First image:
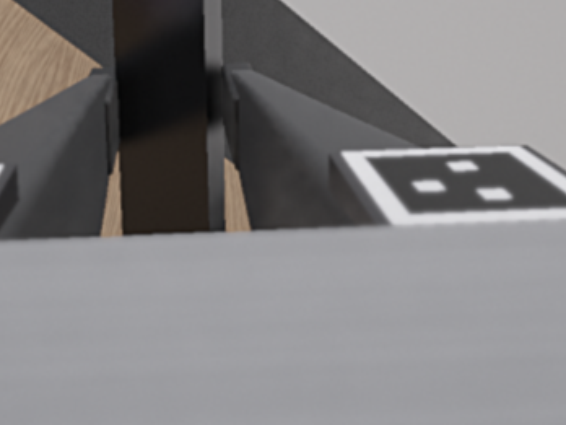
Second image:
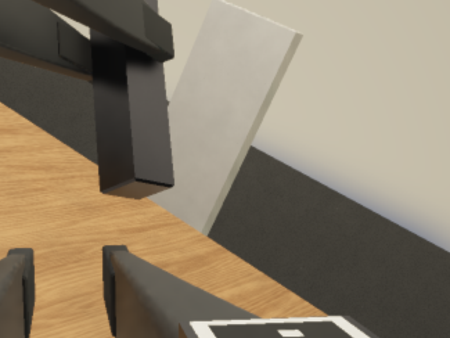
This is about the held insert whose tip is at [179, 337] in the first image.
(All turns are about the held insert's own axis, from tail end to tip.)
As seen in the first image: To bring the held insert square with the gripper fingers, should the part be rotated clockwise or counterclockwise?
counterclockwise
